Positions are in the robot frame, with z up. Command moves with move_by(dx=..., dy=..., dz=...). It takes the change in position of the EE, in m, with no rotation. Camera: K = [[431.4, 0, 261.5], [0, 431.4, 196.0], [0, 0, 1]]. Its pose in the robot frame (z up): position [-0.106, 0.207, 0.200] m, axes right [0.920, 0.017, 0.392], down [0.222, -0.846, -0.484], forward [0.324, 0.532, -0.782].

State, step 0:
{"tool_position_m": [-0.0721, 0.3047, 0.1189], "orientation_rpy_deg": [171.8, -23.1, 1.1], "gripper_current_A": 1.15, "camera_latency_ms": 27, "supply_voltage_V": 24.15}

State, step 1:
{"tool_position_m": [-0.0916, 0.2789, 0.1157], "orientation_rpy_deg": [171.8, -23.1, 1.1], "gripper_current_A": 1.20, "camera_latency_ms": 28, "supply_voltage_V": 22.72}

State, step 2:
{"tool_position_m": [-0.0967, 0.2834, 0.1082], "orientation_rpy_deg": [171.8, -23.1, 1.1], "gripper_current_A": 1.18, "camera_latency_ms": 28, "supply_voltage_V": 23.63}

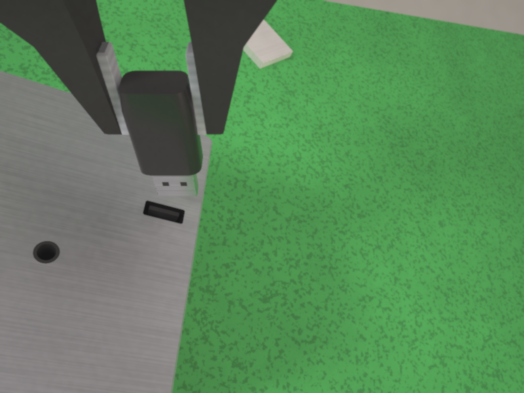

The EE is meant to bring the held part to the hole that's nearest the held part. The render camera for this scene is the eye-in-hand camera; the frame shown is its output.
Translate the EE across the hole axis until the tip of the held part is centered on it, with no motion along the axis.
move_by(dx=-0.0020, dy=-0.0035, dz=0.0000)
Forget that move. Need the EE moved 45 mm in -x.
move_by(dx=-0.0450, dy=0.0000, dz=0.0000)
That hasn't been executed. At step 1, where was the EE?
[-0.0916, 0.2789, 0.1157]
